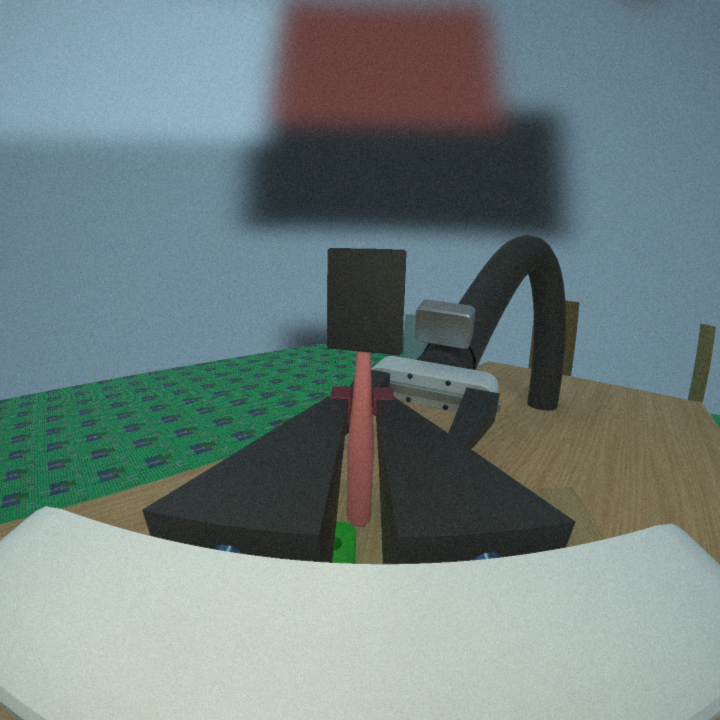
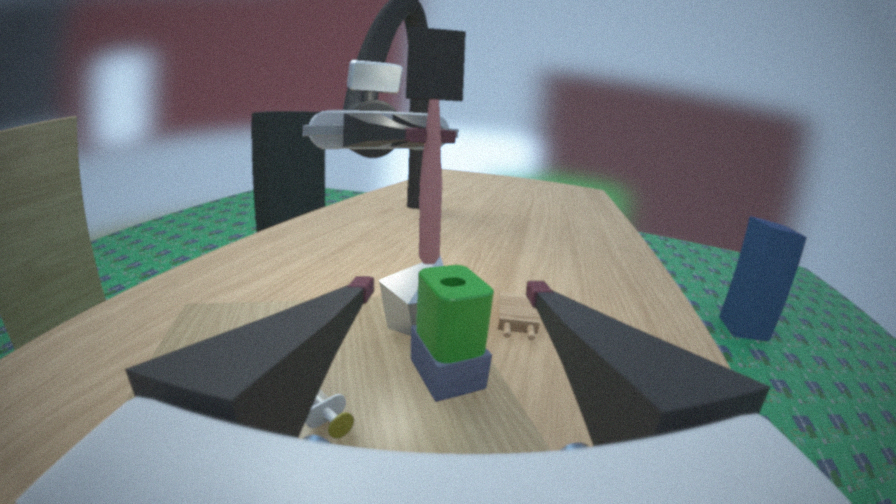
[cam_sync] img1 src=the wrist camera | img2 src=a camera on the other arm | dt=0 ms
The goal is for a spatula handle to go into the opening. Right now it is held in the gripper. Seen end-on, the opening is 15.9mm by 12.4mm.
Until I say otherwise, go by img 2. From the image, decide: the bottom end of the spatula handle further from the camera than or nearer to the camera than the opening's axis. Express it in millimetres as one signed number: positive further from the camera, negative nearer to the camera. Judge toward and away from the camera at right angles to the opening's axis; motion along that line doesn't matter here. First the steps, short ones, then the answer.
Img 2: lower end at (429, 263), opening at (453, 281)
Img 1: lower end at (358, 523), opening at (326, 543)
Let g be the gap along the axis, d the offset away from img 2's camera, and s the offset to the right in img 2
s ≈ -14.5 mm
In img 2 it looks 9.4 mm out along the axis: 0.91 g + 0.42 d + 0.02 s = 9.4
In img 1 it looks 9.5 mm out along the axis: 0.74 g - 0.57 d + 0.34 s = 9.5
Solving: g = 14.0 mm, d = -7.2 mm
=> -7.2
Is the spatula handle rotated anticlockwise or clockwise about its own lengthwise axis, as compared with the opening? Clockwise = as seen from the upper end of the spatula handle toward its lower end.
Clockwise
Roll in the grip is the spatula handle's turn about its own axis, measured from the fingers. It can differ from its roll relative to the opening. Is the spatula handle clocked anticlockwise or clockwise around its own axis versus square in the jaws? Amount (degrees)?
15° clockwise
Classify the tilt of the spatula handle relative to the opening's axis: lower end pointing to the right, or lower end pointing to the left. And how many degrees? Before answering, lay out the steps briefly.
Lower end at (429, 263)
50 mm back along its center line: (431, 172)
If it were straight, that would be at (434, 173)
The difference has a component of 2.9 px to the left
At about 1.91 px/mm, that's 2.9 / 1.91 = 1.5 mm
Its upper end leans asin(1.5 / 50) = 2° that way, so its lower end points to the right
=> 2° right
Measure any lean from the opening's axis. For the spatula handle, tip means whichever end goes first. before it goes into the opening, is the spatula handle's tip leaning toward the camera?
yes
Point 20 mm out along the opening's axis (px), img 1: (325, 513)
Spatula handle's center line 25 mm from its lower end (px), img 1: (359, 484)
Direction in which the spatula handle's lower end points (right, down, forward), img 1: [-0.02, 0.96, 0.28]
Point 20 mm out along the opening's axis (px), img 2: (455, 250)
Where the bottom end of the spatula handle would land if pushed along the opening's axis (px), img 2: (427, 285)
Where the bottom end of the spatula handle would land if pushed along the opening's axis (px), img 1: (357, 543)
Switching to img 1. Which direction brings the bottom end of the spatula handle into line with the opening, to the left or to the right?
Left
